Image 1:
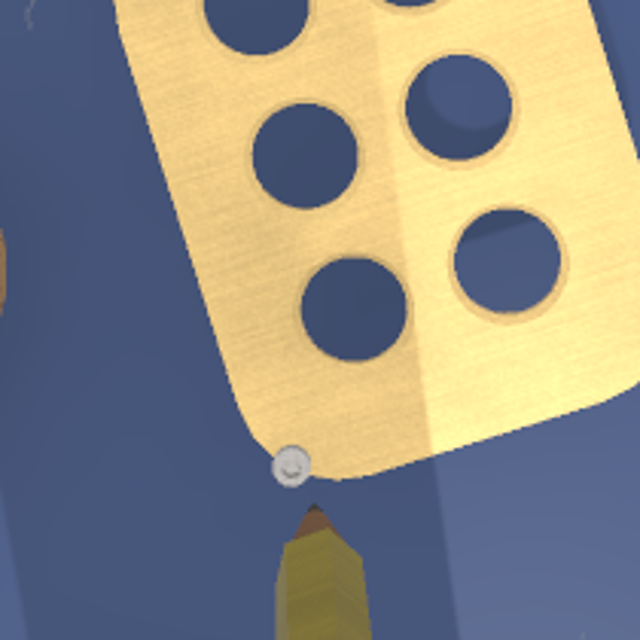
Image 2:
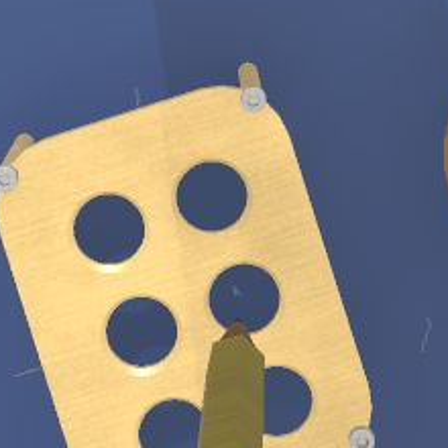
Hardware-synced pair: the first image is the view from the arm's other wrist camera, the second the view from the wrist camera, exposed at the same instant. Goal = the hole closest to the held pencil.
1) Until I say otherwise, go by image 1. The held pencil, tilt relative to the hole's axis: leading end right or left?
left

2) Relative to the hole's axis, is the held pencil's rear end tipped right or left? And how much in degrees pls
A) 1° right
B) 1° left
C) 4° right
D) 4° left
C

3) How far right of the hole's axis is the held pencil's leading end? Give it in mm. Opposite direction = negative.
-3.8

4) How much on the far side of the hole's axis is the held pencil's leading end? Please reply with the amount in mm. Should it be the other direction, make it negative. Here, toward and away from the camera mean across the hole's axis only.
1.3
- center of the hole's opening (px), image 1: (353, 312)
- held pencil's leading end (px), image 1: (314, 507)
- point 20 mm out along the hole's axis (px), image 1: (351, 365)
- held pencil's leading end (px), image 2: (238, 320)
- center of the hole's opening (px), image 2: (211, 198)
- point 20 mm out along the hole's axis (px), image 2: (213, 234)
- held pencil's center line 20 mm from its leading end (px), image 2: (233, 385)
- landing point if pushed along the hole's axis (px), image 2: (228, 194)
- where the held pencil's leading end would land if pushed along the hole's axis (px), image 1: (329, 319)

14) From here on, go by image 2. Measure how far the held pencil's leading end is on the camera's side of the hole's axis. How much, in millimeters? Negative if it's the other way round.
0.9

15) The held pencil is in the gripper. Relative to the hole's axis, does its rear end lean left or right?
left
